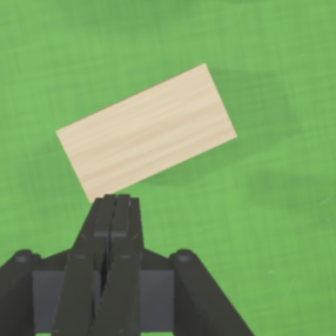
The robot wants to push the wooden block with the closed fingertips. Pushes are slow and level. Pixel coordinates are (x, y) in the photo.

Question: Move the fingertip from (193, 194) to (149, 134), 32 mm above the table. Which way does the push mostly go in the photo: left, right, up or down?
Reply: up

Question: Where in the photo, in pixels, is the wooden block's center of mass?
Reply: (146, 128)

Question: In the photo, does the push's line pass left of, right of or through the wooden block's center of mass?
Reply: Through it

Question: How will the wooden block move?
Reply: It slides along with almost no turn.
